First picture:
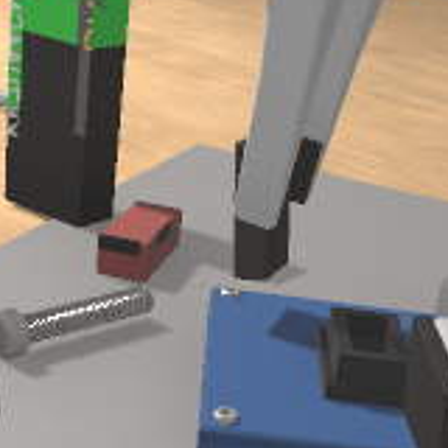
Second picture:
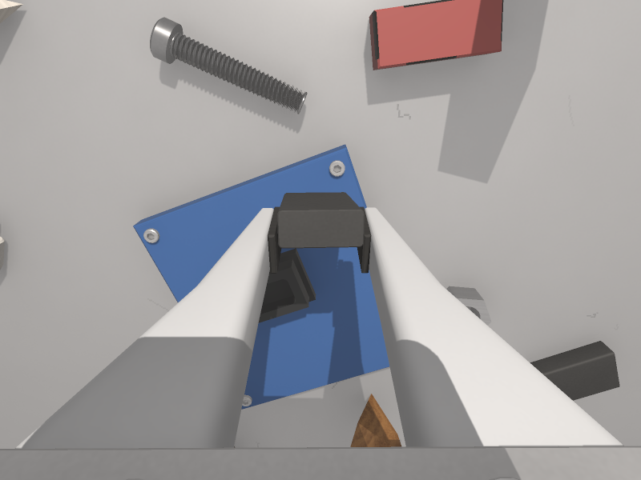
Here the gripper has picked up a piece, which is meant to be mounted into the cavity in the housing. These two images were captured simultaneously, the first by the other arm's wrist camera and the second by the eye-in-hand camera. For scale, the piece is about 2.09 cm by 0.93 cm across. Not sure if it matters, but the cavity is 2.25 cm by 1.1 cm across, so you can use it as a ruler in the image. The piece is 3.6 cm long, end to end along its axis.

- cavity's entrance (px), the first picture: (370, 333)
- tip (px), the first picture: (261, 270)
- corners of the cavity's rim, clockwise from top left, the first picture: (344, 312), (386, 317), (397, 355), (352, 349)
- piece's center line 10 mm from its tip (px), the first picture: (262, 234)
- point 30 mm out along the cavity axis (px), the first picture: (394, 217)
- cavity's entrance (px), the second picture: (263, 299)
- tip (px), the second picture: (315, 206)
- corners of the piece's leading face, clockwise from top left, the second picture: (283, 192), (347, 192), (347, 219), (284, 220)
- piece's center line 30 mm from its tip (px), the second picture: (320, 224)
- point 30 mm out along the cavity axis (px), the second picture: (249, 352)
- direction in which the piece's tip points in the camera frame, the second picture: [-0.05, -0.24, 0.97]
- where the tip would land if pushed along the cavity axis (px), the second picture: (315, 205)
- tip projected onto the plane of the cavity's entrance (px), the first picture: (260, 274)
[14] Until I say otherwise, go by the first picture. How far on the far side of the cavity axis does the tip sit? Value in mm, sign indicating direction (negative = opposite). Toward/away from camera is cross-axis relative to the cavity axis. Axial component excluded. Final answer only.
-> +27.2
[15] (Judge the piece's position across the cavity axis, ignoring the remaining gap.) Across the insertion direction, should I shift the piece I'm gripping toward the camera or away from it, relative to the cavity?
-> I should shift it toward the camera.
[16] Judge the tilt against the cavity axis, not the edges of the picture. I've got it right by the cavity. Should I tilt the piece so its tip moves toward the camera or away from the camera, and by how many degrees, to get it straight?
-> Tip away from the camera, 4°
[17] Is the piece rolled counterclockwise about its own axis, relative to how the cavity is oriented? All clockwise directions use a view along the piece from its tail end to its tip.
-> no
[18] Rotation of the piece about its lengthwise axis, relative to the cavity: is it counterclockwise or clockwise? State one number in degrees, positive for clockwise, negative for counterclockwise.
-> +20
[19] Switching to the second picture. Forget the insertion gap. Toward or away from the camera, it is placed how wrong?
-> Too much toward the camera
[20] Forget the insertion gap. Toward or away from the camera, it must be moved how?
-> Away from the camera
